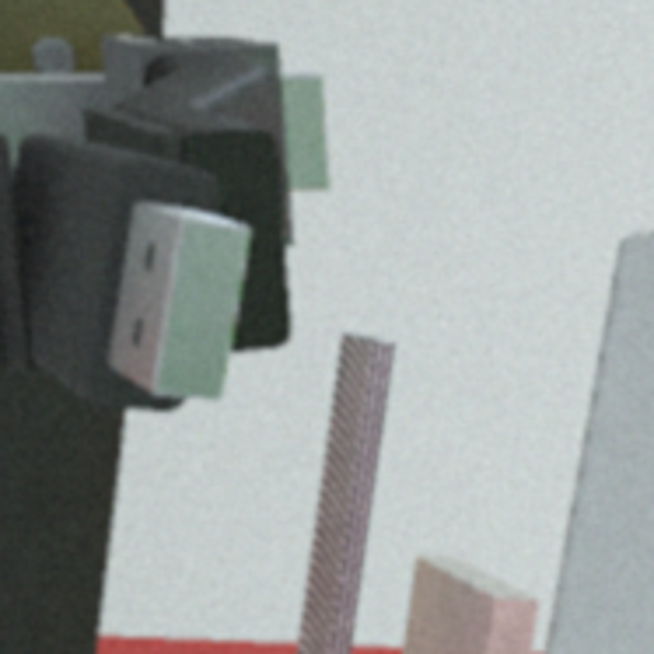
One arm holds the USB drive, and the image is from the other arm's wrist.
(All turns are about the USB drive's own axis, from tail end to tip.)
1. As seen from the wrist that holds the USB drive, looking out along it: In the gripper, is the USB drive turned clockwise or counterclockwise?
counterclockwise

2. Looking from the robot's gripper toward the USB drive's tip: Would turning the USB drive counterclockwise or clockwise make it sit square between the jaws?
clockwise

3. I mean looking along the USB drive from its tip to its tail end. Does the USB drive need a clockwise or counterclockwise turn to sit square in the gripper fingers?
counterclockwise

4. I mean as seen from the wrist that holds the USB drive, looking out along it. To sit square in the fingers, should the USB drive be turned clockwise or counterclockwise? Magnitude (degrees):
14.1 degrees clockwise
